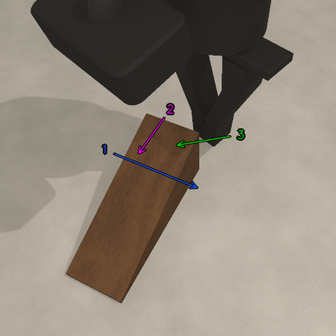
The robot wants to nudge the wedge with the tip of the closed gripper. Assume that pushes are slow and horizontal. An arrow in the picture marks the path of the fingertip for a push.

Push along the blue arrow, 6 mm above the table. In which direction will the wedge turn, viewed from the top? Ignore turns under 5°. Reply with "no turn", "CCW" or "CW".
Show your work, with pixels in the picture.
The push goes from [114, 153] to [196, 187].
In the picture, it goes mostly right.
The center of mass is at [148, 188]. Projected to the push's height, it's at [149, 194].
The push's line passes above the center of mass.
Pushing right, above the center of mass, turns it clockwise.
Answer: CW
